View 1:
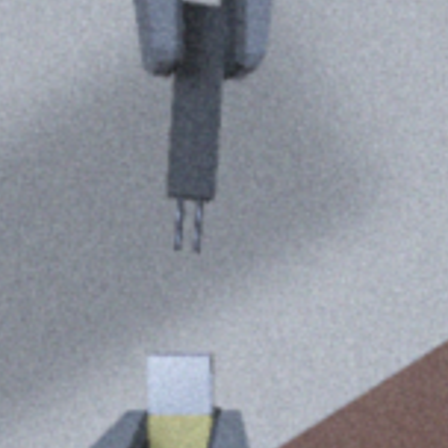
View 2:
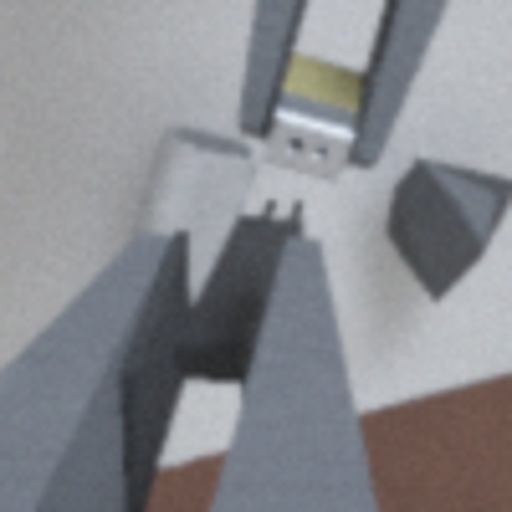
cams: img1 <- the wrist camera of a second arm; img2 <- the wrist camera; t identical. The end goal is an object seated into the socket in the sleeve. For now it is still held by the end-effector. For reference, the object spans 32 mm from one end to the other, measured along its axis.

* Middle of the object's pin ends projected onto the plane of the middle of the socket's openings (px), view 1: (188, 351)
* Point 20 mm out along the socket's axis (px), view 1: (179, 199)
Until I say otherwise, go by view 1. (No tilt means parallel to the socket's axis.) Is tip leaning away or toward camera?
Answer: toward
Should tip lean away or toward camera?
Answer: away
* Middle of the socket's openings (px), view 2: (307, 148)
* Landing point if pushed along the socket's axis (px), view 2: (296, 158)
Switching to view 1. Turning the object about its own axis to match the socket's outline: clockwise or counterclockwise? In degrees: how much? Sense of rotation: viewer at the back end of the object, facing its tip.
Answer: Hard to tell from this view: probably between 39 degrees clockwise and 3 degrees clockwise. I'd look again from closer, or from another side.
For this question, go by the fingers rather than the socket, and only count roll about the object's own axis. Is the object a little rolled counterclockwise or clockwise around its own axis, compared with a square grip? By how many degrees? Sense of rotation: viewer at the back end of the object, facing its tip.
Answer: Unclear from this view: probably between 7 degrees clockwise and 29 degrees counterclockwise. I'd look again from closer, or from another side.
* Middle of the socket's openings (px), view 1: (181, 352)
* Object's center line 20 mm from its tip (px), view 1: (196, 98)
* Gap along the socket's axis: 13.3 mm
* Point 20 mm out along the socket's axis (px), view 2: (292, 218)
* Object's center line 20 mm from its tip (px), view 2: (245, 296)
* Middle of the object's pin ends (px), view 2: (285, 204)
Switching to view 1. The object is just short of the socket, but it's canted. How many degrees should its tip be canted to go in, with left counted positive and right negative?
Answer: -4°
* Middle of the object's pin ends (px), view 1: (187, 251)
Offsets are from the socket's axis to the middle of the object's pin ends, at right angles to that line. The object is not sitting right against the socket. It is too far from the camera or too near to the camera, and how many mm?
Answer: Too far from the camera, by 1.3 mm.
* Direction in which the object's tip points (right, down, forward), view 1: [-0.07, 1.00, 0.06]
